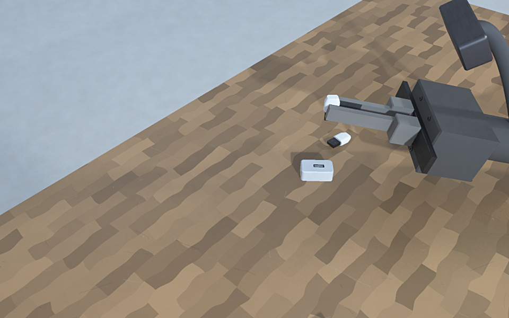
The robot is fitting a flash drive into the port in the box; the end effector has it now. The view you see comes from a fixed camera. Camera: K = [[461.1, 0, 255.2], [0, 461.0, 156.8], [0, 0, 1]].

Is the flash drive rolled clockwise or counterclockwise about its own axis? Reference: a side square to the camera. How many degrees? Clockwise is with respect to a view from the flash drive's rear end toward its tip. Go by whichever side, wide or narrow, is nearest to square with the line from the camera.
Can't tell exactly from this view: somewhere between 3° clockwise and 30° counterclockwise. A closer look or another angle would help.
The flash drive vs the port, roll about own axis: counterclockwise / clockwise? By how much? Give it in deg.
Unclear from this view: probably between 14° clockwise and 19° counterclockwise. A closer look or another angle would help.
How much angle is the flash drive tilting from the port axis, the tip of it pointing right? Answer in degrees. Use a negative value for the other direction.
1
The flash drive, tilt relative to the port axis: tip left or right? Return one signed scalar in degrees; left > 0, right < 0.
-1
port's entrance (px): [318, 165]
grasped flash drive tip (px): [329, 119]
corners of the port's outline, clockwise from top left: [313, 164], [324, 164], [324, 167], [313, 167]
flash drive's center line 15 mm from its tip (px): [331, 108]
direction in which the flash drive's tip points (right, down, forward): [0.02, 0.72, 0.70]
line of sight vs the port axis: 47°
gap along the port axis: 66 mm
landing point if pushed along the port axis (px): [323, 165]
